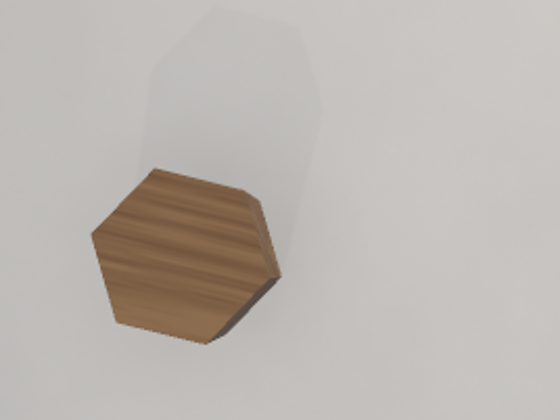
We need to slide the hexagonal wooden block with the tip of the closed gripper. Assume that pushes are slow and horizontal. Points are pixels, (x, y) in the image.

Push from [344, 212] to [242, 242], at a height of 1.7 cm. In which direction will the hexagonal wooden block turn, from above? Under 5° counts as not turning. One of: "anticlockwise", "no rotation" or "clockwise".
no rotation
